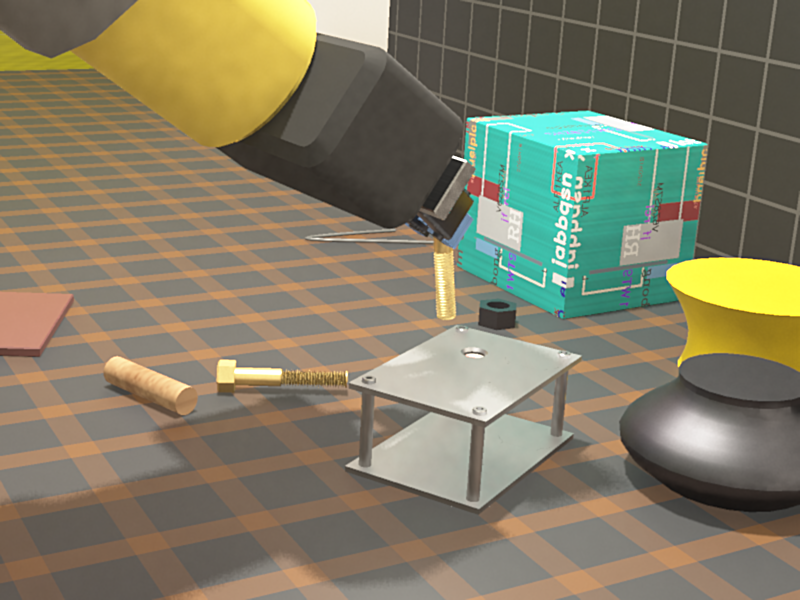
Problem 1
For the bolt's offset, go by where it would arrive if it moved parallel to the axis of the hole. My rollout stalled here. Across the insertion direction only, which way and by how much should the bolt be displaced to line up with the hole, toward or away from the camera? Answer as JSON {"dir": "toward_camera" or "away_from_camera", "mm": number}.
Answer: {"dir": "toward_camera", "mm": 15.1}

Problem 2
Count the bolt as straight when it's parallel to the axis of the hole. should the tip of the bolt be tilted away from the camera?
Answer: no

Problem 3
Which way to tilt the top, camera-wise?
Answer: Away from the camera.

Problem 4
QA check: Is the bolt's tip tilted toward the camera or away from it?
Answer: The tip is tilted 4.6° away from the camera.

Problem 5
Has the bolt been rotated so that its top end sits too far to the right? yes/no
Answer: no

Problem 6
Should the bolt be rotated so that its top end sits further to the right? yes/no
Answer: yes

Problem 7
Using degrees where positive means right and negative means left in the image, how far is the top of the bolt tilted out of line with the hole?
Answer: -5.8°

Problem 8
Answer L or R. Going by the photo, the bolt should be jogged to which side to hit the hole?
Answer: R
